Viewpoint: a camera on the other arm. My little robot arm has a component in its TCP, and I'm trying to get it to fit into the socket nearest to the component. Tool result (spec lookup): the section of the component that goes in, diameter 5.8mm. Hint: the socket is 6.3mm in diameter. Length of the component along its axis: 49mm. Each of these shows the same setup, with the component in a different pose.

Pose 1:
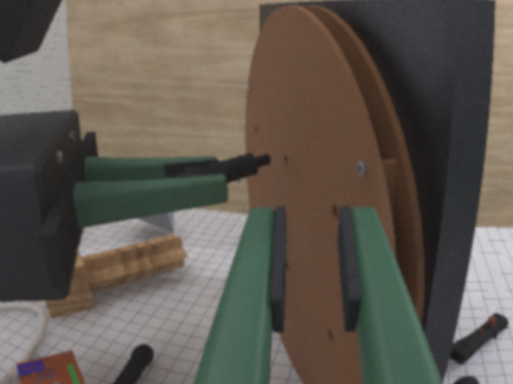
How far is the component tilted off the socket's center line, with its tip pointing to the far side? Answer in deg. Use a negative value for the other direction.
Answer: 18
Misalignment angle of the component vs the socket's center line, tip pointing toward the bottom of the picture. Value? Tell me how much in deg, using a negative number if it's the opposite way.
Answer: -10
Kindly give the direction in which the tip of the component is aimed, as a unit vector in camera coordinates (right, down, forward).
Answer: [0.78, -0.18, 0.60]

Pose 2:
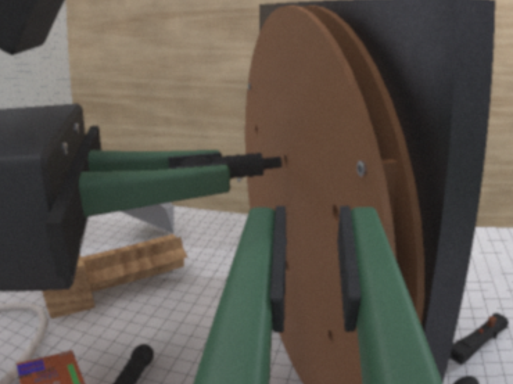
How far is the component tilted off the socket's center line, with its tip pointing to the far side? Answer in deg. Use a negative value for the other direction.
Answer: 0
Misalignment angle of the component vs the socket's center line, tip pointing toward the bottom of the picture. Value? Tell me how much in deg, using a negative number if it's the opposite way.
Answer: 0
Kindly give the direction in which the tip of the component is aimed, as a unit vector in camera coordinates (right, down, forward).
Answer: [0.95, -0.07, 0.31]

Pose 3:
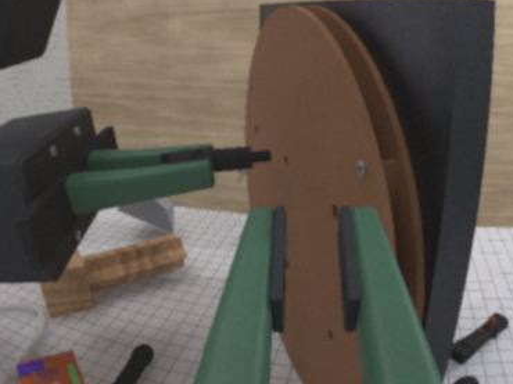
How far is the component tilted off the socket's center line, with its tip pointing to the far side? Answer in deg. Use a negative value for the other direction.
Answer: -1
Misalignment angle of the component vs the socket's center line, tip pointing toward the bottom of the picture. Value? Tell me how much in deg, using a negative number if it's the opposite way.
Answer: 0
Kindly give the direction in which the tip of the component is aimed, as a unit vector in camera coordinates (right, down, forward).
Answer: [0.95, -0.06, 0.30]

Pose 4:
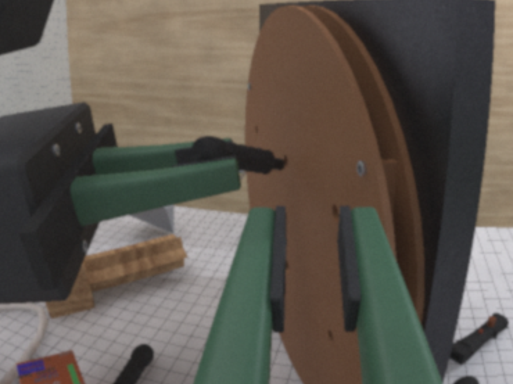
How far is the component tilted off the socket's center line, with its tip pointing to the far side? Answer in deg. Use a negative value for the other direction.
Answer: 31
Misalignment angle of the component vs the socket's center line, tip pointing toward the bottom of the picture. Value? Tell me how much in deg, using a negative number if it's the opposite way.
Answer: 12
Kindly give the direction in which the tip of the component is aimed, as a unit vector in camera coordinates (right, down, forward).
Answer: [0.67, 0.22, 0.71]

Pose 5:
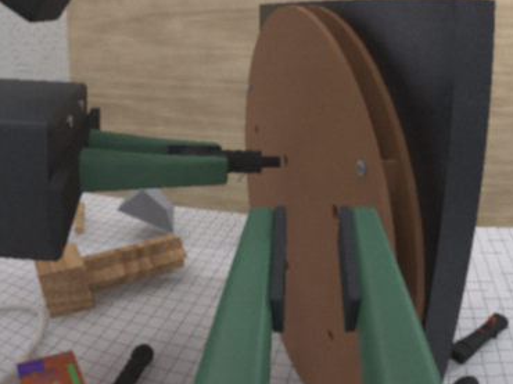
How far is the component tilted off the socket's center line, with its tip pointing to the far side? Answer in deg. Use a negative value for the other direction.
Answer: -1
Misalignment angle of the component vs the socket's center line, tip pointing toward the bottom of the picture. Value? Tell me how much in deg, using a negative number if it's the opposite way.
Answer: 6
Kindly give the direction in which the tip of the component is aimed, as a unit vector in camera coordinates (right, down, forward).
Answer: [0.96, 0.04, 0.27]

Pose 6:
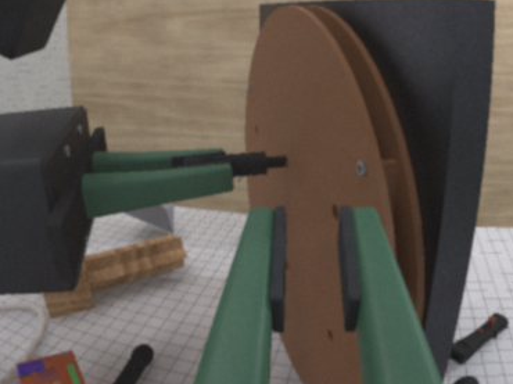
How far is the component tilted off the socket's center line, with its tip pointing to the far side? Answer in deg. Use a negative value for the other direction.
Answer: 2
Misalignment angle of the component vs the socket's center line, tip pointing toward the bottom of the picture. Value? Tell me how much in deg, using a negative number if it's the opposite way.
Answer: 1
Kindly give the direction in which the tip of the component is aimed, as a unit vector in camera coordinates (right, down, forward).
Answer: [0.94, -0.04, 0.35]

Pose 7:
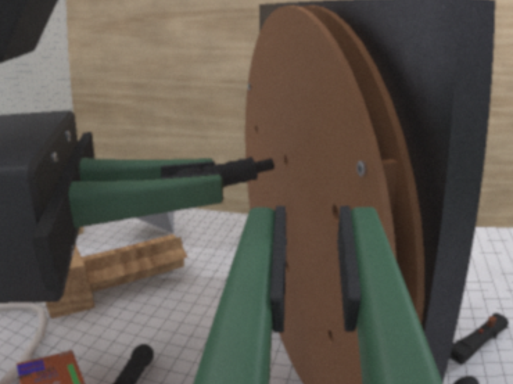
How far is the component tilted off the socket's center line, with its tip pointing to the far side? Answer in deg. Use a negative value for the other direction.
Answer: 3
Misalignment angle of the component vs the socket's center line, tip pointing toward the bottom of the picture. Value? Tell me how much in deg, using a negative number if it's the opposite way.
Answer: -7
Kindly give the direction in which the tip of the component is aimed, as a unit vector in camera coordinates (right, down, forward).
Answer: [0.91, -0.17, 0.37]

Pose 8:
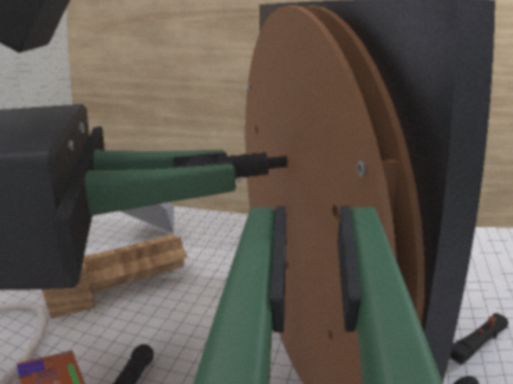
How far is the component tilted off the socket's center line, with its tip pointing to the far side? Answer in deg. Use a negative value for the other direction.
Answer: -1
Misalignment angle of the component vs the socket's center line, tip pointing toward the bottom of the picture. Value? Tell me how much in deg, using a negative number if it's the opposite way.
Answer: 0
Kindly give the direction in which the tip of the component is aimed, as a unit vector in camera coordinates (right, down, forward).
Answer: [0.95, -0.07, 0.30]
